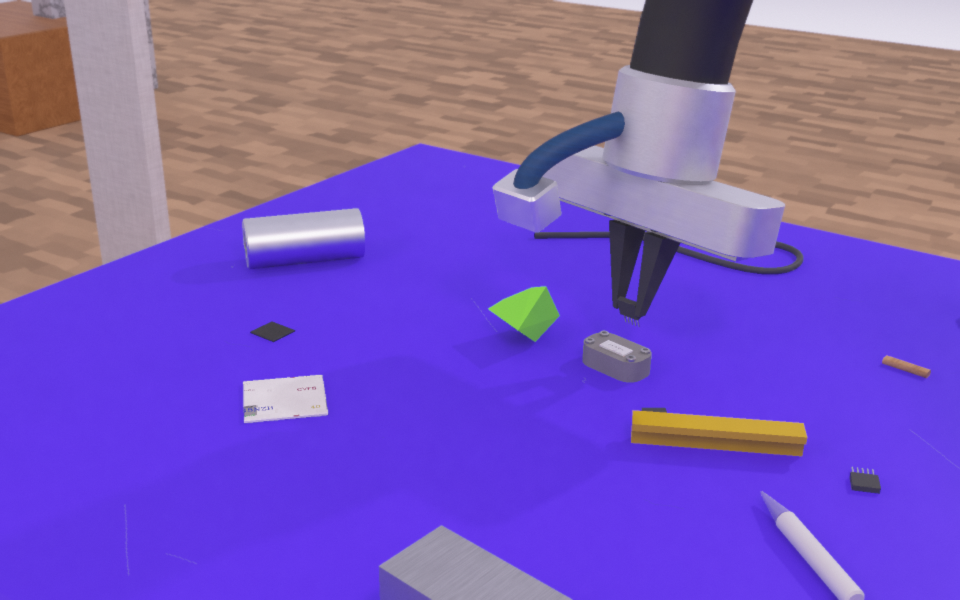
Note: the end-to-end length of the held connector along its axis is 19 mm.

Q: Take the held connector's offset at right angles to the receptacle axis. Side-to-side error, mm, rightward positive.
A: 9.0 mm
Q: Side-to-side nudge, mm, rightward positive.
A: -9.0 mm
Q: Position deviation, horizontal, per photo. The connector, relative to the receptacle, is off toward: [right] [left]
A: Right
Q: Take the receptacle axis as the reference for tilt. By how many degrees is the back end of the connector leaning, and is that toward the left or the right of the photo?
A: 13°, toward the left.
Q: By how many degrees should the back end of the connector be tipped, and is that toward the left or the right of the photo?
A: 13°, toward the right.
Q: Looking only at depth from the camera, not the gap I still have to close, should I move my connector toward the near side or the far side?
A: Toward the near side.
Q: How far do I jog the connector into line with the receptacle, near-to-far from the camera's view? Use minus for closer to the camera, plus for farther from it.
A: -11.8 mm
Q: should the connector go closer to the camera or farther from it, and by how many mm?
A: closer to the camera, 11.8 mm
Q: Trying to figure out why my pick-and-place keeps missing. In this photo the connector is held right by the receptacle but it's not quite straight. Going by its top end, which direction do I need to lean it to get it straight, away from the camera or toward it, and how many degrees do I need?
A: Away from the camera, 15°
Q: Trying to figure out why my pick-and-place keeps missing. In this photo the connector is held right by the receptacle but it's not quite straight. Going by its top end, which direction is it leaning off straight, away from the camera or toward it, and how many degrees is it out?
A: Toward the camera, 15°
